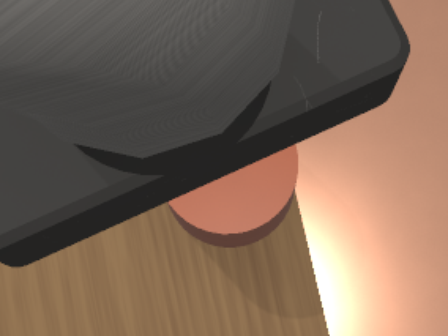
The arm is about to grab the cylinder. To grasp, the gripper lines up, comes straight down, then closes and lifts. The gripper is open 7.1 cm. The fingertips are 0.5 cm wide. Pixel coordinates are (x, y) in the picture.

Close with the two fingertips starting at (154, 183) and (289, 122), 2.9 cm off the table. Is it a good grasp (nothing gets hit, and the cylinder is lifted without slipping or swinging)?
Yes.
